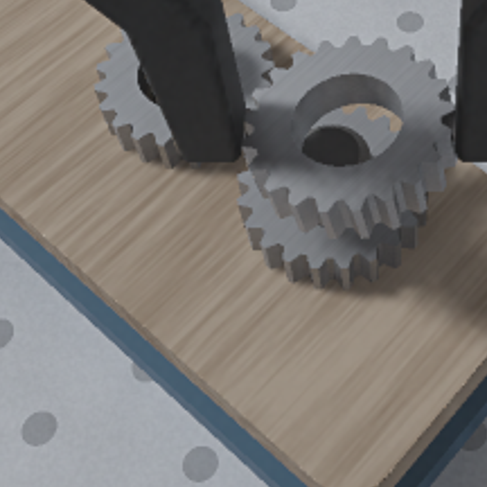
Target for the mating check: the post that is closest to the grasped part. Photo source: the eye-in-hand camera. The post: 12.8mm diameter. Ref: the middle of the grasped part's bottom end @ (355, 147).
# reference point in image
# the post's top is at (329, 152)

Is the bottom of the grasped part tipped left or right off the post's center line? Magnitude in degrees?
7° right
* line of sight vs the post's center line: 33°
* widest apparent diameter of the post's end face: 61 px
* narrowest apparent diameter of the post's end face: 51 px
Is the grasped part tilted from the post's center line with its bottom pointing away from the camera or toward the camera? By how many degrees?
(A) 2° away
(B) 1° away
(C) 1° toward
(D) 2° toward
D
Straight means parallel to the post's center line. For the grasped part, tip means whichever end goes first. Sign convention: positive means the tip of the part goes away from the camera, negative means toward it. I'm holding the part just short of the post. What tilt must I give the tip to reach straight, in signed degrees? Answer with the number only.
2
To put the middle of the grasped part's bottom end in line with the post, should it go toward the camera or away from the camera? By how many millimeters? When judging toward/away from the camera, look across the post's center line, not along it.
3 mm away
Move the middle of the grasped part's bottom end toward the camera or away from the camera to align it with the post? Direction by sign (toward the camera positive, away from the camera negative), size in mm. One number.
-3
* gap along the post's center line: 6 mm
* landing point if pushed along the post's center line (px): (357, 168)
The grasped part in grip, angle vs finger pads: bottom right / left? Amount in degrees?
7° right
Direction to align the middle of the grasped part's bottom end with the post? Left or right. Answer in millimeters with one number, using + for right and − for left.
-4
